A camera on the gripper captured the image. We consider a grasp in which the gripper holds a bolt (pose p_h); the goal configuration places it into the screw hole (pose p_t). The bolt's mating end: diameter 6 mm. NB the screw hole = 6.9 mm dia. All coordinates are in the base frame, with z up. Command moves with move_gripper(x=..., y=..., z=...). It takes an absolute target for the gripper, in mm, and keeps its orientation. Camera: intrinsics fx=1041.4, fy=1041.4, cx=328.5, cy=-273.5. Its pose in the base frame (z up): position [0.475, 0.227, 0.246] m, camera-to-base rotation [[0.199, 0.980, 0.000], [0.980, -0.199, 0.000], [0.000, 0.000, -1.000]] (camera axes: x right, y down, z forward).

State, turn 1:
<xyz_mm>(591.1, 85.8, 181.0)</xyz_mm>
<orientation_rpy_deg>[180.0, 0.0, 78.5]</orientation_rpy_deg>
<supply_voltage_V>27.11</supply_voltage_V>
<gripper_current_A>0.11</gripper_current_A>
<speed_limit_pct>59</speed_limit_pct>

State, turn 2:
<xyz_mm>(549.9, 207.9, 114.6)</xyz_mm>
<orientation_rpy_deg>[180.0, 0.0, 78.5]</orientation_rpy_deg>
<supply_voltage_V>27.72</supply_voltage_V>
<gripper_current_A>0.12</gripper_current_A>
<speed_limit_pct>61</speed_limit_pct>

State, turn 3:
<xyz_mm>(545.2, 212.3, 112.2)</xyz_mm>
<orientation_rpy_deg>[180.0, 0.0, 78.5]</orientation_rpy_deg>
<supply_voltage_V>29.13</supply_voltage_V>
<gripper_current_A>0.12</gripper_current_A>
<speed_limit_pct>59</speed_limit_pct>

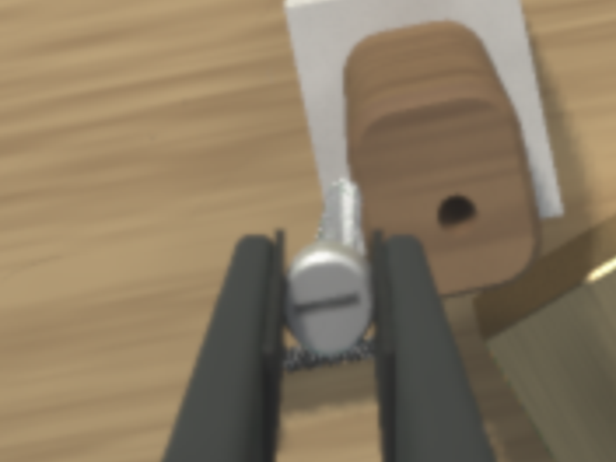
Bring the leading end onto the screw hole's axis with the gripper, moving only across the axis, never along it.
move_gripper(x=554.9, y=230.0, z=112.2)

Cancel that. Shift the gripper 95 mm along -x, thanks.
move_gripper(x=450.2, y=212.3, z=112.2)
